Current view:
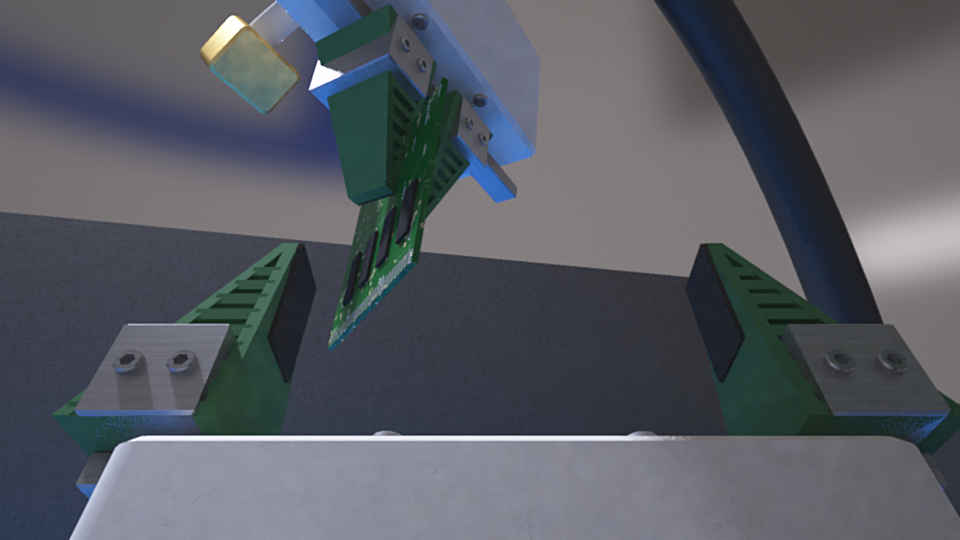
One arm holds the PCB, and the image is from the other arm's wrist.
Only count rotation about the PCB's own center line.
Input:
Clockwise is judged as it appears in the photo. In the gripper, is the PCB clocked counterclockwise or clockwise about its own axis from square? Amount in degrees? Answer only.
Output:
counterclockwise, 30.5 degrees
